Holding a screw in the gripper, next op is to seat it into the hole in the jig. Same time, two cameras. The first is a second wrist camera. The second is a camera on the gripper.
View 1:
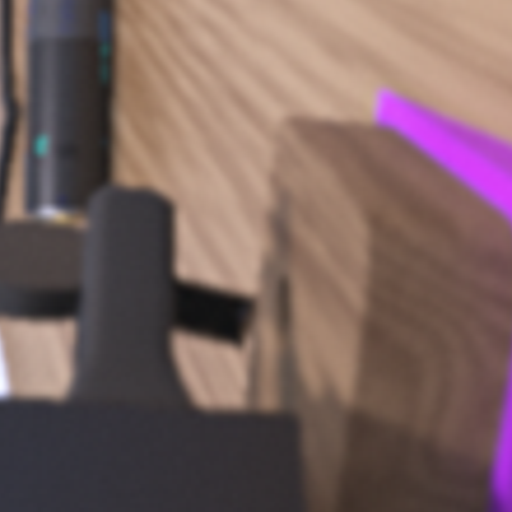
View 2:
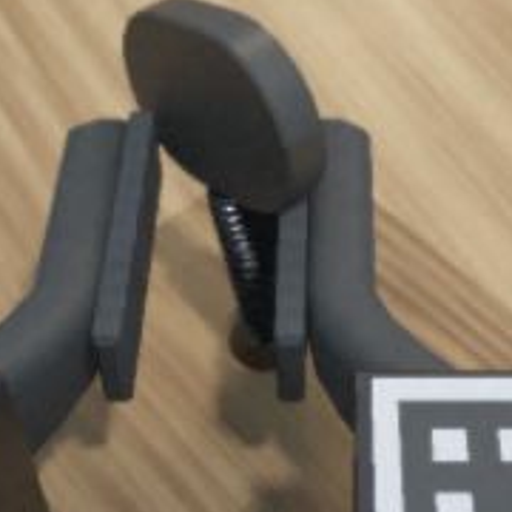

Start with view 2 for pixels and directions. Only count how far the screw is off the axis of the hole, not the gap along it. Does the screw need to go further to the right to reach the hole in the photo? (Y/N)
N
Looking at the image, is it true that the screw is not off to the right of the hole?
No
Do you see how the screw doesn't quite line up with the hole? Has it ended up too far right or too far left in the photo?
It's ended up too far right.
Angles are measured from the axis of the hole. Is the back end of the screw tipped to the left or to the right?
left
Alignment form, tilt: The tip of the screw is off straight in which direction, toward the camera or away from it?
The tip is off straight by 19° toward the camera.
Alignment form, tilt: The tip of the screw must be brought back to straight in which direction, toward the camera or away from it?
The tip must be brought back 19° away from the camera.
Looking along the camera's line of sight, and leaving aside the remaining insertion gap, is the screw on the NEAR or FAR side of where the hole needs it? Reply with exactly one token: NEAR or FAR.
NEAR
